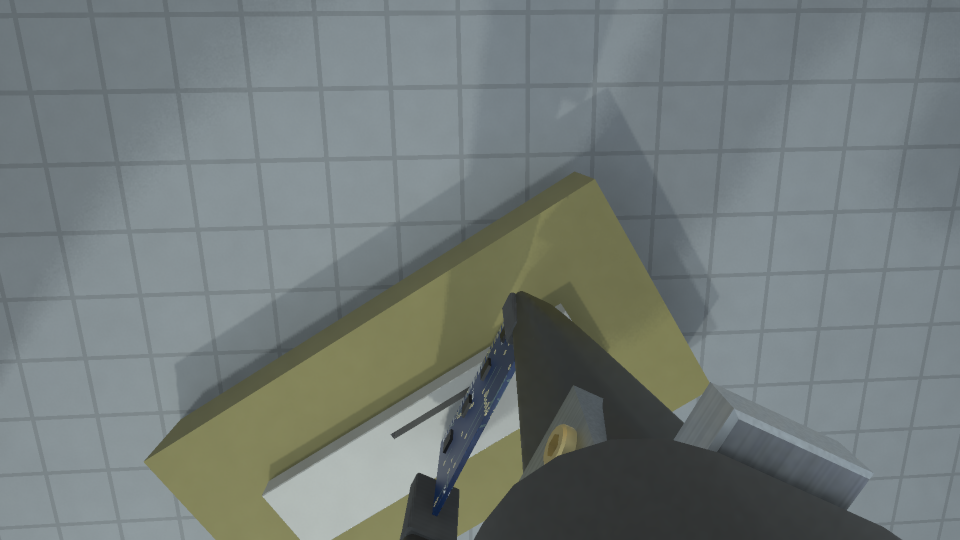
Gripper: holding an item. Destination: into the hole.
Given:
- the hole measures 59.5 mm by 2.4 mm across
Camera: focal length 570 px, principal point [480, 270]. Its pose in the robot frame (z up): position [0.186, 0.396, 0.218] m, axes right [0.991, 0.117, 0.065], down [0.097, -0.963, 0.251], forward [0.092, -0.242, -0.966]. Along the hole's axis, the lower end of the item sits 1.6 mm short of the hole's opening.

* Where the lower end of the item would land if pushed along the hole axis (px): [479, 370]
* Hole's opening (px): [464, 393]
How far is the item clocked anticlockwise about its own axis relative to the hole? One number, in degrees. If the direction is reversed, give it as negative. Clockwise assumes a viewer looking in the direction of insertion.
32
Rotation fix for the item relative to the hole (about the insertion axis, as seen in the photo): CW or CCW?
CW
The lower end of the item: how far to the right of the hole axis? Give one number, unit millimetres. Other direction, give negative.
5.9
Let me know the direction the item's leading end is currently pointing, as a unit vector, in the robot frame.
[0.07, 0.00, -1.00]
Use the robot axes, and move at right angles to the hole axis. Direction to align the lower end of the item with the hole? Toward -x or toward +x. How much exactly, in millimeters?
-x, 4.1 mm
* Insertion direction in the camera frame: [-0.07, -0.25, 0.97]
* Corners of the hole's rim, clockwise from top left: [390, 434], [535, 346], [539, 351], [394, 439]
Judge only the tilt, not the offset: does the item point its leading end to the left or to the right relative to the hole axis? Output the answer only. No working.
Right
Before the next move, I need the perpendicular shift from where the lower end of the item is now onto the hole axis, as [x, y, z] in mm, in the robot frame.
[-4.1, -8.8, 0.0]
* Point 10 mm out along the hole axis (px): [465, 407]
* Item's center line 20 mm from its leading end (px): [479, 400]
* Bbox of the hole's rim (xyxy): [390, 346, 539, 439]
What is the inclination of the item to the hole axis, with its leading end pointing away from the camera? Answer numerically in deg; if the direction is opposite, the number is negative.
1
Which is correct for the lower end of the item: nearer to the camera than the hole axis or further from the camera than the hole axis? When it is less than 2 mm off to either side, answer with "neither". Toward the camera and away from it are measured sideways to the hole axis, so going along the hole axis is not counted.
Nearer
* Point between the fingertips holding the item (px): [479, 403]
